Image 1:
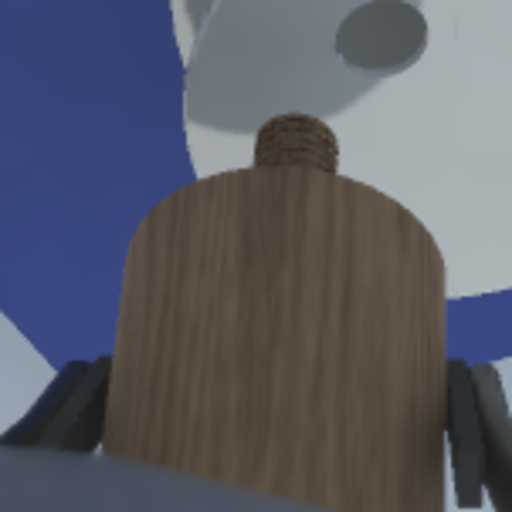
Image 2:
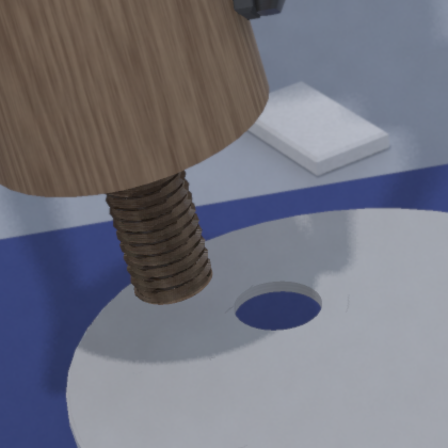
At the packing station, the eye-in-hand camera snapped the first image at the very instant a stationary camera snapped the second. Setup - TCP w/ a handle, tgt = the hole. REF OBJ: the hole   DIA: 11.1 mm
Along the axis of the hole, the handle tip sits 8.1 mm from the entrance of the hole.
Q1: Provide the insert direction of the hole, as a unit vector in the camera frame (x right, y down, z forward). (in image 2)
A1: [0.06, 0.87, 0.49]
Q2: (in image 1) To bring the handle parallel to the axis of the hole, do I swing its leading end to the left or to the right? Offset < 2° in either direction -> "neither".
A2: Left
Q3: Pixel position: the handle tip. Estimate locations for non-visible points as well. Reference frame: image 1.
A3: [296, 144]
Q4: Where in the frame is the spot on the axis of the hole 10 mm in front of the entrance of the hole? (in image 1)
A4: [396, 94]
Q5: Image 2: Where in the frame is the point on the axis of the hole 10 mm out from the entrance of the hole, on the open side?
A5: [272, 236]
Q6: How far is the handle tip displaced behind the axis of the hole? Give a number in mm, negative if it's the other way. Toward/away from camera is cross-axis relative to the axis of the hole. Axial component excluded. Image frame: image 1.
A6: +5.6
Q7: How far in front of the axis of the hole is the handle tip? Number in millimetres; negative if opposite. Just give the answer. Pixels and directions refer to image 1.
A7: -5.6
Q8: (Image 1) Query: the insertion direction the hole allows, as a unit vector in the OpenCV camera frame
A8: [-0.17, -0.79, 0.59]
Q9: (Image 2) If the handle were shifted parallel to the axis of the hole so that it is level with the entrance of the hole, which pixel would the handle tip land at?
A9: [180, 339]
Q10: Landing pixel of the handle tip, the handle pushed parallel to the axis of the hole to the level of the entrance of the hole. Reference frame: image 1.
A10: [288, 99]
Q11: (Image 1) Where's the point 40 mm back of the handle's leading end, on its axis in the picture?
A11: [278, 417]
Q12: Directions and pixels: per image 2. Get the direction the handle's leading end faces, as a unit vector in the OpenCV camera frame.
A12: [0.23, 0.86, 0.46]
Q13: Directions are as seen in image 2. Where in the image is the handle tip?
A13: [174, 283]
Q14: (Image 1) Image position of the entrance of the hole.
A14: [382, 39]
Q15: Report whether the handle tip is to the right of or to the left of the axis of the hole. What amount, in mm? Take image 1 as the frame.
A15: Left, 12.3 mm
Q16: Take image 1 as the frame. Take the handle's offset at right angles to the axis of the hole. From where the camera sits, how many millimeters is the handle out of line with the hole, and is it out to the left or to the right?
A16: 12.3 mm, to the left
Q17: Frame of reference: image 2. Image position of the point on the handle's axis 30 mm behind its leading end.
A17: [108, 62]
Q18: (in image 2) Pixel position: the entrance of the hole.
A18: [277, 305]
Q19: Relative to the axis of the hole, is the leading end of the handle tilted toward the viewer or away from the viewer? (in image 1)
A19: Away
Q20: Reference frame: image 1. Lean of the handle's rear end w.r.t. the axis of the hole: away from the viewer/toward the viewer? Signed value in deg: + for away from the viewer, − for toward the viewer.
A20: -2
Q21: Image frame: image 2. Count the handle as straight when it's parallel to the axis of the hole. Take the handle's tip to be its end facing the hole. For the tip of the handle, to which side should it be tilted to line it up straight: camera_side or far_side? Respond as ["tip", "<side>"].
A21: ["tip", "far_side"]
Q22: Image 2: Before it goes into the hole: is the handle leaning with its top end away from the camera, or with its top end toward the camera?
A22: away
